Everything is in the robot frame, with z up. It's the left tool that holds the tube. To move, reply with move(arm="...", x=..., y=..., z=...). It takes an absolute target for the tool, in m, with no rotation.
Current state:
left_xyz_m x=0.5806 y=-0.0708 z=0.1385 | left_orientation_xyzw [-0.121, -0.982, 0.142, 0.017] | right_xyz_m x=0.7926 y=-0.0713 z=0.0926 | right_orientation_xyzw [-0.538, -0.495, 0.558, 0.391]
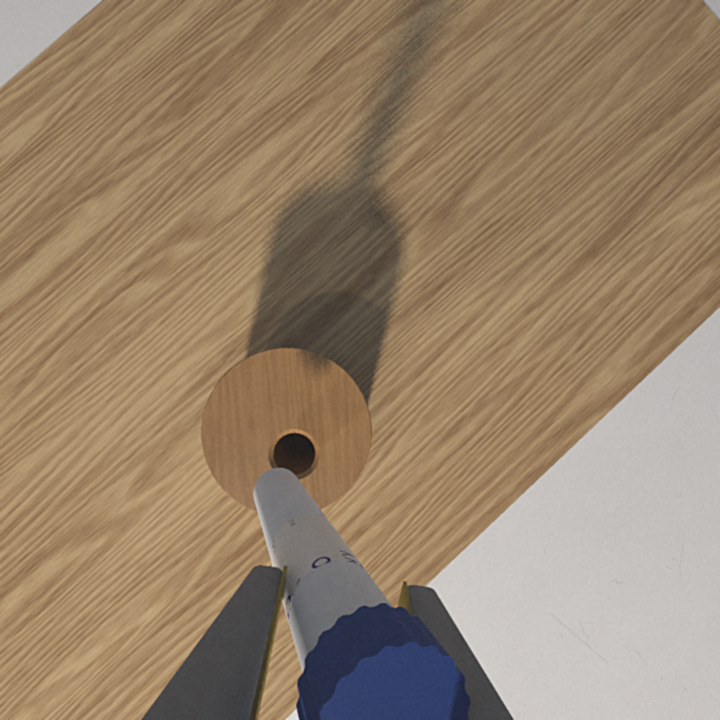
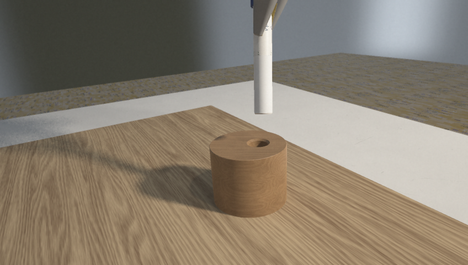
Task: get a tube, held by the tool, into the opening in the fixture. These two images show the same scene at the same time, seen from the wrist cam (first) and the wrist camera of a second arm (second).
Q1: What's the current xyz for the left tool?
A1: x=0.5806 y=-0.0708 z=0.1385

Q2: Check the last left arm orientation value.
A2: [-0.121, -0.982, 0.142, 0.017]
